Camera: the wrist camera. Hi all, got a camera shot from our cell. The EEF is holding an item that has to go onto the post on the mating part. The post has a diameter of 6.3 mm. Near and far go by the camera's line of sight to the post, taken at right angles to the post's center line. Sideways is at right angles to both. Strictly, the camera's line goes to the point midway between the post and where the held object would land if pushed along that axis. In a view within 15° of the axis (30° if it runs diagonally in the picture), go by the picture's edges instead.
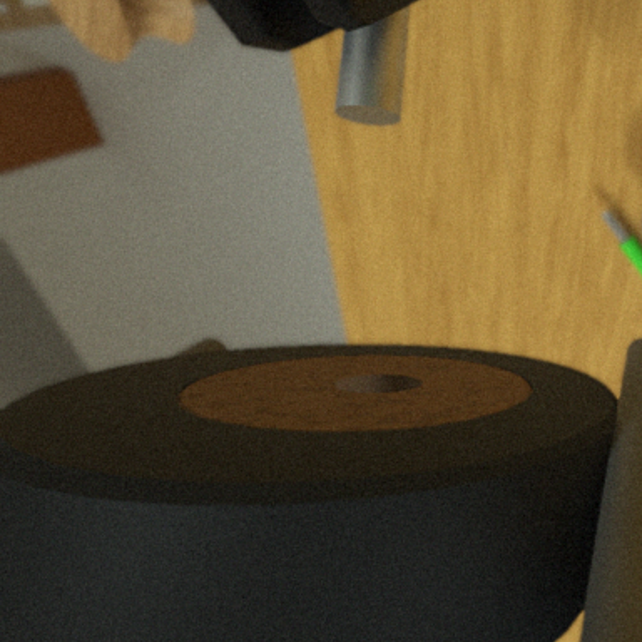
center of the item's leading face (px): [379, 383]
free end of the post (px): [368, 115]
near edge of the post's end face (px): [368, 106]
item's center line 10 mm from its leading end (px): [359, 495]
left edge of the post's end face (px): [334, 111]
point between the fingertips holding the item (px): [435, 411]
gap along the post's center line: 28 mm
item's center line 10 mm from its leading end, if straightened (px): [370, 498]
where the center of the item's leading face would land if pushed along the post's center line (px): [402, 112]
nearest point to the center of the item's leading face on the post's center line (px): [342, 384]
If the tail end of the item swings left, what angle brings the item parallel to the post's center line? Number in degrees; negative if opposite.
-5
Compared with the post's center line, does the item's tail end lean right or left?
left
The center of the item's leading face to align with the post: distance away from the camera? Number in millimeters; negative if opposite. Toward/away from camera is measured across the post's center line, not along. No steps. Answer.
+2
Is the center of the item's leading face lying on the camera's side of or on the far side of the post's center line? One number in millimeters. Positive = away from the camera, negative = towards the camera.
-2
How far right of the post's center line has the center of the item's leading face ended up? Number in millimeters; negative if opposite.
+3
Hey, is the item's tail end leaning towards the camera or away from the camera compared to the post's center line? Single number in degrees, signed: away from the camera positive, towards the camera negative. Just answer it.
+7
